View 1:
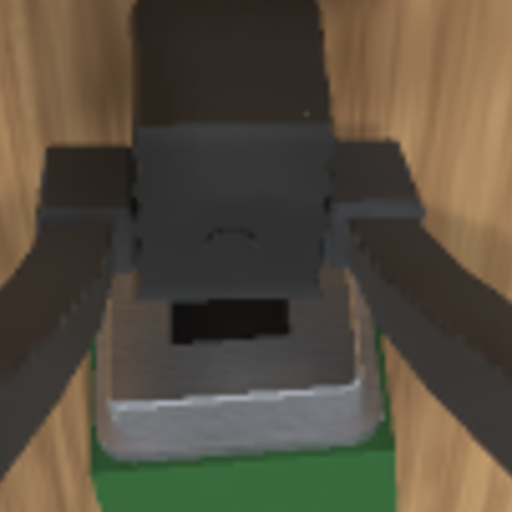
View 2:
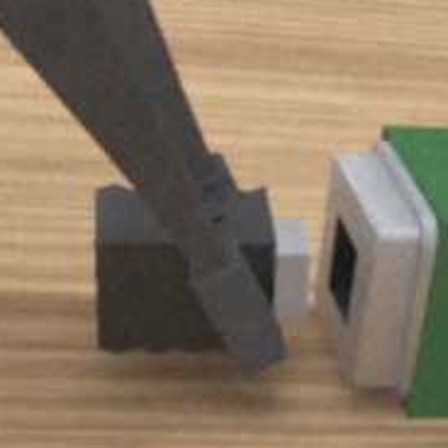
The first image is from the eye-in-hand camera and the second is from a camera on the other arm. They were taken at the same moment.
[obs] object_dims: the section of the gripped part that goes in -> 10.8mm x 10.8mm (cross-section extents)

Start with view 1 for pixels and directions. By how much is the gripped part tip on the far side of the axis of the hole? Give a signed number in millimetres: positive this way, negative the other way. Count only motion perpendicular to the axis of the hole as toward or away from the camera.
-0.1
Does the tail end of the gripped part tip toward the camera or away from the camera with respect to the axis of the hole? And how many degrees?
away, 3°
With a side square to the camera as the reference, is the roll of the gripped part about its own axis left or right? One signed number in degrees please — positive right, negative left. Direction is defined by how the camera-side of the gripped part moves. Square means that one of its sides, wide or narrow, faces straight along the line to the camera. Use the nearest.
4
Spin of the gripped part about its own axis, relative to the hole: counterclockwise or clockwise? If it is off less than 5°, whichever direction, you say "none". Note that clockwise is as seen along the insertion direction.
none
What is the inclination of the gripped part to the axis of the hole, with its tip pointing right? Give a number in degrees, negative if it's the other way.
-7
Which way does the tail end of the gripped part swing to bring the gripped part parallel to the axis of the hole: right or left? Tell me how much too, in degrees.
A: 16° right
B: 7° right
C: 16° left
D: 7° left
D
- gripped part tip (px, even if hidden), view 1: [223, 260]
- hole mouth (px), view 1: [227, 289]
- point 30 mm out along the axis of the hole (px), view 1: [200, 115]
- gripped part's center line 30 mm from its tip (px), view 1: [230, 61]
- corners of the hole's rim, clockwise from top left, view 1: [169, 247], [280, 237], [288, 333], [172, 342]
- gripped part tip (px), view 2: [305, 269]
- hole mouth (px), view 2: [342, 269]
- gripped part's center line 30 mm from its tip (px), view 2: [100, 268]
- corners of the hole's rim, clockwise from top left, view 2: [337, 214], [357, 252], [346, 326], [327, 285]
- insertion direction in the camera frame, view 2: [0.96, -0.04, 0.29]
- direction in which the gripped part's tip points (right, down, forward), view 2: [0.99, -0.02, 0.16]
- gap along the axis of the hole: 5.7 mm
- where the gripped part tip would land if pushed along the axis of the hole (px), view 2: [342, 269]
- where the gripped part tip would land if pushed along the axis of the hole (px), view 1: [227, 290]
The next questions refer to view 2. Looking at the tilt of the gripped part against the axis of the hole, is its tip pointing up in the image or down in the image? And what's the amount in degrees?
0°
